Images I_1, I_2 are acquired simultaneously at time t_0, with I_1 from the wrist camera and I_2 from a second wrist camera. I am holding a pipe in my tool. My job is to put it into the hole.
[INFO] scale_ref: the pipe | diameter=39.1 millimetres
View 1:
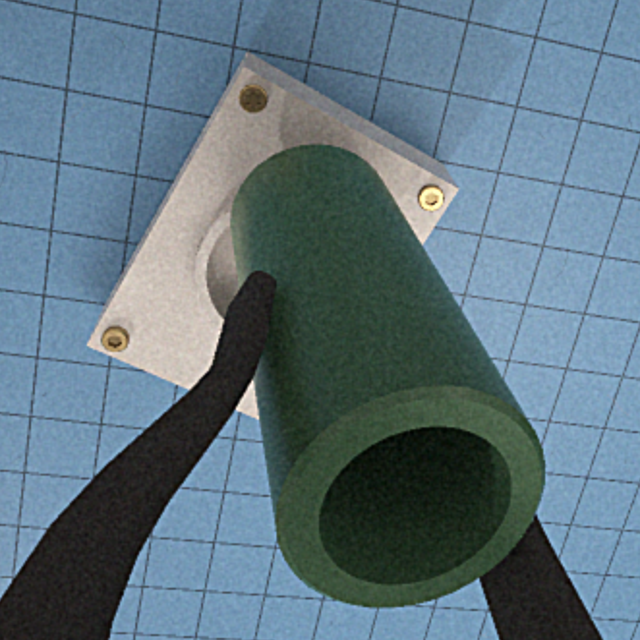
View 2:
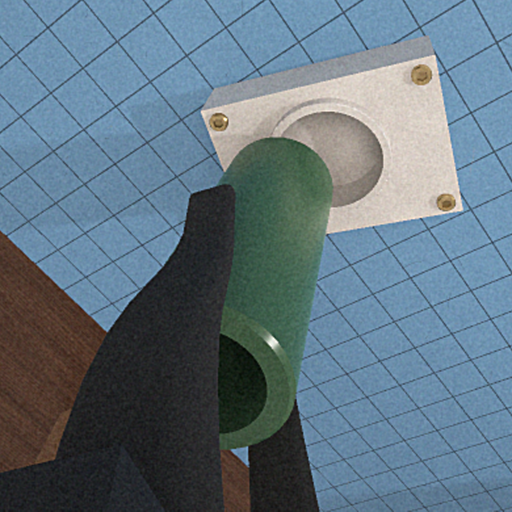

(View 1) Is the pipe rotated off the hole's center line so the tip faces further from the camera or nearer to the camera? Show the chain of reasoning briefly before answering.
If it were straight, the pipe would be seen about 20° from end-on
It's seen about 25° from end-on
Its rear end leans 25 - 20 = 5° further from the camera, so its tip points nearer to the camera
Answer: Nearer
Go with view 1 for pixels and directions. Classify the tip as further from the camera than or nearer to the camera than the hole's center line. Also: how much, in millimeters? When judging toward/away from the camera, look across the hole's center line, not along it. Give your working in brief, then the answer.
View 1: tip at (312, 220), hole at (285, 276)
View 2: tip at (279, 188), hole at (328, 161)
Let g be the gap along the axis, d the offset away from view 1's camera, and s the offset to the right in view 1
s ≈ 7.5 mm
In view 1 it looks -13.3 mm out along the axis: 0.41 g + 0.91 d - 0.04 s = -13.3
In view 2 it looks 11.5 mm out along the axis: 0.48 g - 0.7 d - 0.54 s = 11.5
Solving: g = 7.0 mm, d = -17.4 mm
Answer: Nearer, 17.4 mm
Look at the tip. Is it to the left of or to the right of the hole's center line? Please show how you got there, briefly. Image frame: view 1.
Tip at (312, 220), hole at (285, 276)
Gap along the axis ≈ 7.0 mm
Pushed straight in, it lands at (311, 211)
Its miss has a component of 29.9 px to the right
Scale that way ≈ 4.0 px/mm
Offset = 29.9 / 4.0 = 7.5 mm
Answer: Right
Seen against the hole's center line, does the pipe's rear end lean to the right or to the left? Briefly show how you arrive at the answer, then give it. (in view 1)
Tip at (312, 220)
50 mm back along its center line: (351, 326)
If it were straight, that would be at (322, 313)
The difference has a component of 28.8 px to the right
At about 5.32 px/mm, that's 28.8 / 5.32 = 5.4 mm
Its rear end leans asin(5.4 / 50) = 6° that way, so its tip points to the left
Answer: Right
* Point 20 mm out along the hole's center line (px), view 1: (285, 311)
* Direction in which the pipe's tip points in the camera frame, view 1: [-0.26, -0.40, 0.88]
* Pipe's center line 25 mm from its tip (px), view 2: (266, 219)
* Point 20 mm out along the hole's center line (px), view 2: (325, 190)
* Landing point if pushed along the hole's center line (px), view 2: (281, 178)
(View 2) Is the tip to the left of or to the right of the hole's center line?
Left
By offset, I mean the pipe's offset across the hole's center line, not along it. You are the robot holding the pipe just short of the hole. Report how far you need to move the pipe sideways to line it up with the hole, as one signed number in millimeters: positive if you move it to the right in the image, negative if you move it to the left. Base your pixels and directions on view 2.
+15.8 mm
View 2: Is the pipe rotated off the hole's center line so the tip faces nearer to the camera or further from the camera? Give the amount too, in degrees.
Further, 7 degrees
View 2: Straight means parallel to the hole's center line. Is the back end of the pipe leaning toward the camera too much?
Yes
